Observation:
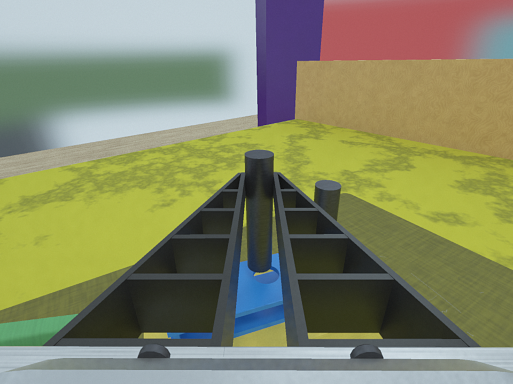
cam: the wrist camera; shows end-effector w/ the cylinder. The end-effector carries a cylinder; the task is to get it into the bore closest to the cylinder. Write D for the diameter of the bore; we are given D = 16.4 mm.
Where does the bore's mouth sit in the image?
(266, 274)
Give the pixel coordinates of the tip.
(259, 264)
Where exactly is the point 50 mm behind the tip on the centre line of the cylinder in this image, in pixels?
(259, 189)
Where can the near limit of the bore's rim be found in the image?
(266, 283)
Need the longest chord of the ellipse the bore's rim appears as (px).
26 px
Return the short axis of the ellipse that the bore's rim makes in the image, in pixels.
19 px
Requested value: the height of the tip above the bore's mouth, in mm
8.4 mm
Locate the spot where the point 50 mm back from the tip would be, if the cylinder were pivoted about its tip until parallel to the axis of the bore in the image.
(258, 189)
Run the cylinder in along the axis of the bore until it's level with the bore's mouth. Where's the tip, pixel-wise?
(259, 275)
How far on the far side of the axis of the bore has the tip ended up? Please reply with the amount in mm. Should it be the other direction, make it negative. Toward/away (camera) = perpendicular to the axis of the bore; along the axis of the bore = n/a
-0.8
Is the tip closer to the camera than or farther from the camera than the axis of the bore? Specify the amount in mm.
closer, 0.8 mm
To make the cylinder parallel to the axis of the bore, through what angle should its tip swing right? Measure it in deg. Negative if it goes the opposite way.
1
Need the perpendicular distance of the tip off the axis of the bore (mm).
4.0 mm
